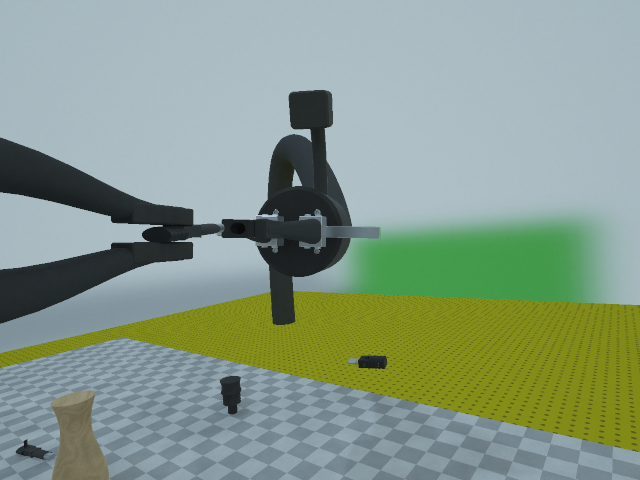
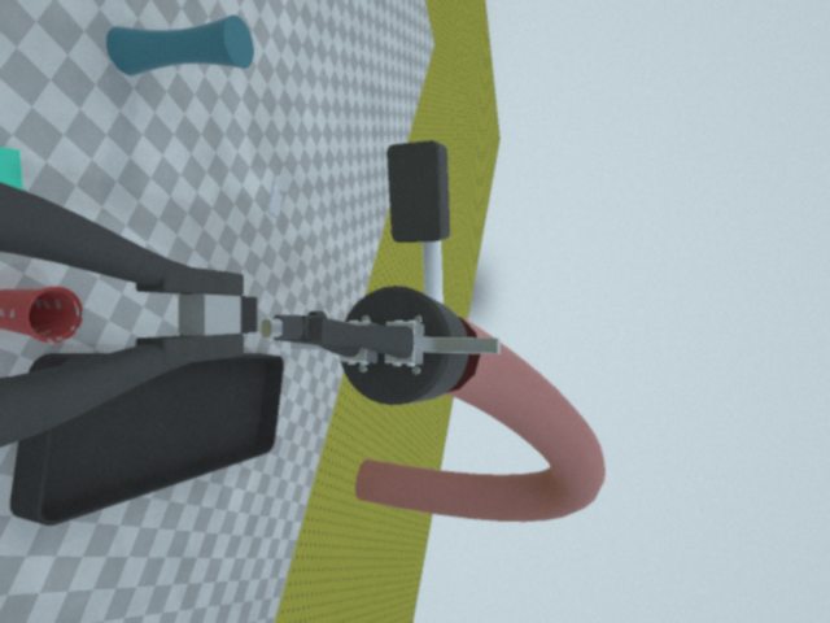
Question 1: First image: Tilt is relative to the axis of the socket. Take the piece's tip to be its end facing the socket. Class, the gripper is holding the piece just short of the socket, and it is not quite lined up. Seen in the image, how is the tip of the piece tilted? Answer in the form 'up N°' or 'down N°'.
up 5°
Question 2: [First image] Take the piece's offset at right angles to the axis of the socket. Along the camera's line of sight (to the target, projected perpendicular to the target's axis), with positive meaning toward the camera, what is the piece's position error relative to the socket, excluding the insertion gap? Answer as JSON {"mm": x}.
{"mm": -4.8}
